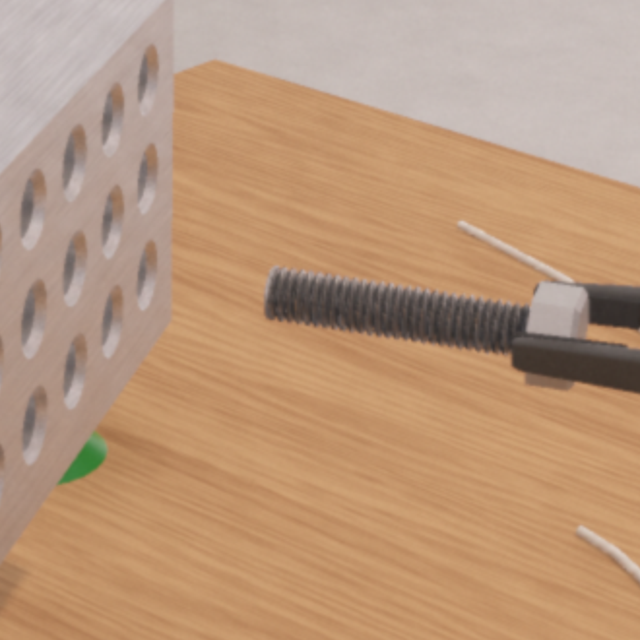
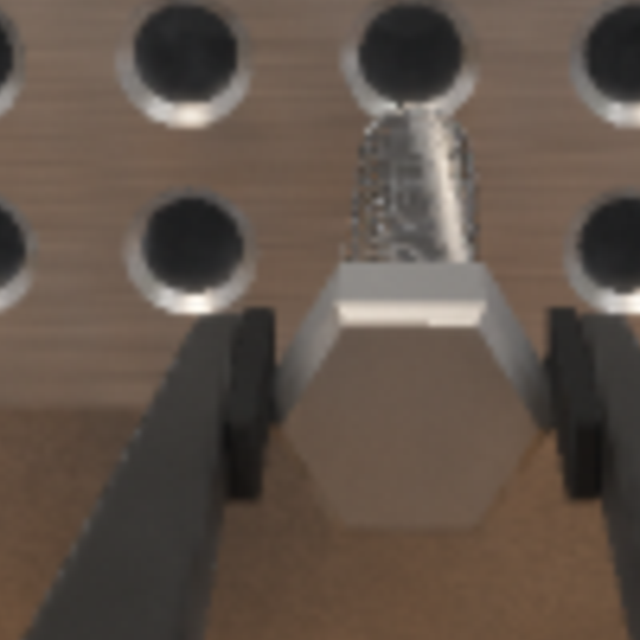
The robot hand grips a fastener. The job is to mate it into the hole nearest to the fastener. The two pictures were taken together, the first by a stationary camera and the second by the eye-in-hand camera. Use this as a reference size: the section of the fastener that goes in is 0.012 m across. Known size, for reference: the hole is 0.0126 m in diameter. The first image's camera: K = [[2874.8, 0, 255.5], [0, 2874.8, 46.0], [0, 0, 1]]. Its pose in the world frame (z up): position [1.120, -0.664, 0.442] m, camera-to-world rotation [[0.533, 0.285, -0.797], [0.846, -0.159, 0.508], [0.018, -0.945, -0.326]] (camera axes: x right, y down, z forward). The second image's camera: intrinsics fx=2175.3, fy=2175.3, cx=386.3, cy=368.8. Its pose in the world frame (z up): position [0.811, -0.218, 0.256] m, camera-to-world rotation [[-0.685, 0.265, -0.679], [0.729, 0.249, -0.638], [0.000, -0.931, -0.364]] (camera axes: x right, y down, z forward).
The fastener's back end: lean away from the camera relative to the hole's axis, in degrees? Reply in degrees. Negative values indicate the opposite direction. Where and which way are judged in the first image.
0
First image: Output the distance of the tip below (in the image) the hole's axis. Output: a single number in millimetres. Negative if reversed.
0
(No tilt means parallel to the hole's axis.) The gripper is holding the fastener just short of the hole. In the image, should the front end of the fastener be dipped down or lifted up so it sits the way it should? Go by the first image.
down
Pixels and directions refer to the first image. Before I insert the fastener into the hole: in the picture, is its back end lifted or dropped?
Dropped
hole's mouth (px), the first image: [75, 268]
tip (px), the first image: [270, 292]
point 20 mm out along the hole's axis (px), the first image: [164, 278]
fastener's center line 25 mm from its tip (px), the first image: [385, 310]
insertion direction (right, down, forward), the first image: [-0.97, -0.10, 0.23]
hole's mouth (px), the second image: [411, 58]
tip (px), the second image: [415, 158]
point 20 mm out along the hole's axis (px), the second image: [412, 100]
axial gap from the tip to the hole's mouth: 43 mm
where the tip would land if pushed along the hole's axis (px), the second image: [411, 59]
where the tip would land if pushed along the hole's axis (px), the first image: [75, 268]
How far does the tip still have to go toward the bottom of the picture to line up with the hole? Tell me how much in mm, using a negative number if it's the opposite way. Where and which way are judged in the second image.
0
